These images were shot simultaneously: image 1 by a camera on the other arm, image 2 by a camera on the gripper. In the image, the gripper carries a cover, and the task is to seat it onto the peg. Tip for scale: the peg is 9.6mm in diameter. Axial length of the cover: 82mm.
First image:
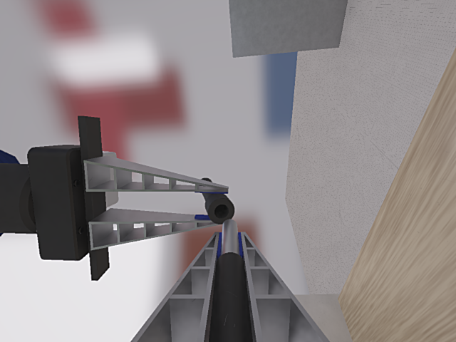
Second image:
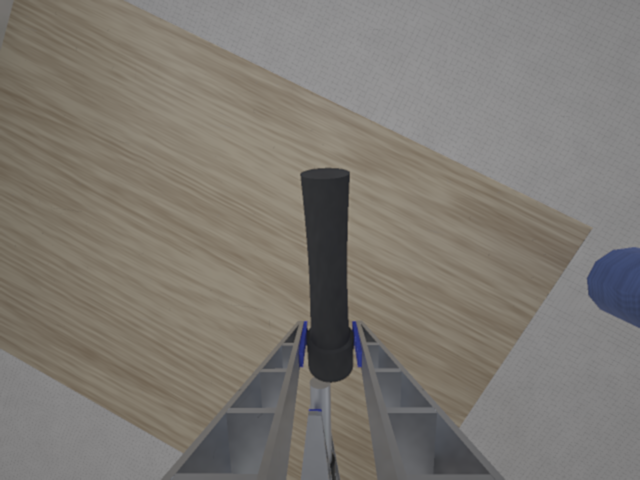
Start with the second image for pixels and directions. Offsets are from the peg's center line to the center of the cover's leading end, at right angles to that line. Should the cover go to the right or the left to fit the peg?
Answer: It should go to the left.
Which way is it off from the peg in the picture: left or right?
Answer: Right
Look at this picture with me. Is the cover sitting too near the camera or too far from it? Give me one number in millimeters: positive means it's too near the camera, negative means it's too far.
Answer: +6.0 mm
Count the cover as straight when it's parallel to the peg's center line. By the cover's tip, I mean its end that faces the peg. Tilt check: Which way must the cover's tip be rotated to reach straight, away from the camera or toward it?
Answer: The tip must be rotated 14° toward the camera.
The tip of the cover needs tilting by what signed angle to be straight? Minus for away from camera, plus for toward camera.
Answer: +14°
